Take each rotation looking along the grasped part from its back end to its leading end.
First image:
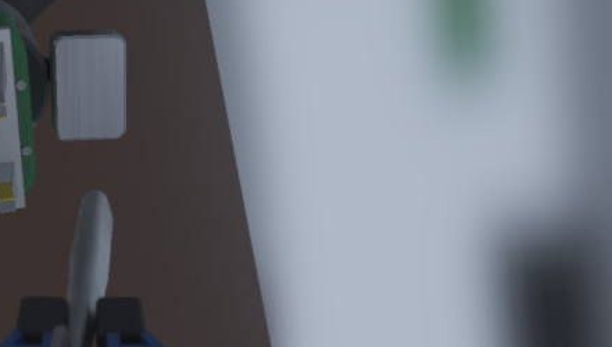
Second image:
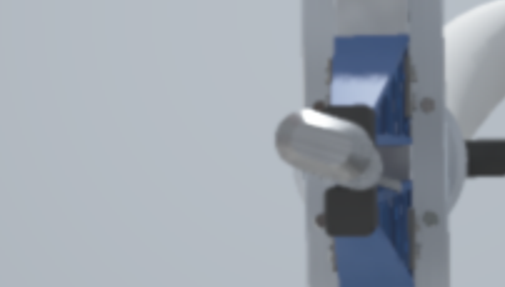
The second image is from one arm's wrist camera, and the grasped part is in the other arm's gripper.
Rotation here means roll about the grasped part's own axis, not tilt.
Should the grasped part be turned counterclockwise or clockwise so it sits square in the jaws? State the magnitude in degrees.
Clockwise, 17.4°
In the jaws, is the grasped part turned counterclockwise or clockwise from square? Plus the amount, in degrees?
Counterclockwise, 17.4°
